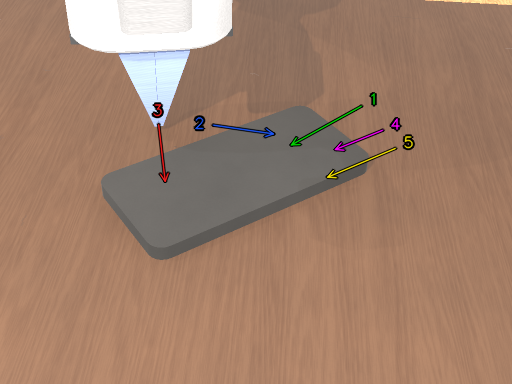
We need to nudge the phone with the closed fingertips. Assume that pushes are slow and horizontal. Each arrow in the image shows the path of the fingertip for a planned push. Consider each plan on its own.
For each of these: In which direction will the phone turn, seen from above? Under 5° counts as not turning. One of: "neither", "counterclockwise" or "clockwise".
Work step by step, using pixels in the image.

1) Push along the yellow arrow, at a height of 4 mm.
Center of mass: [238, 173]
Path: [395, 148] to [327, 177]
Looking along the push, its line passes 30 mm left of the center of mass.
Pushing on the left turns it clockwise.
Answer: clockwise

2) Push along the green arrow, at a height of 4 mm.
Center of mass: [238, 173]
Path: [361, 106] to [291, 144]
The line of the push goes through the center of mass.
That leaves almost no lever to turn it.
Answer: neither
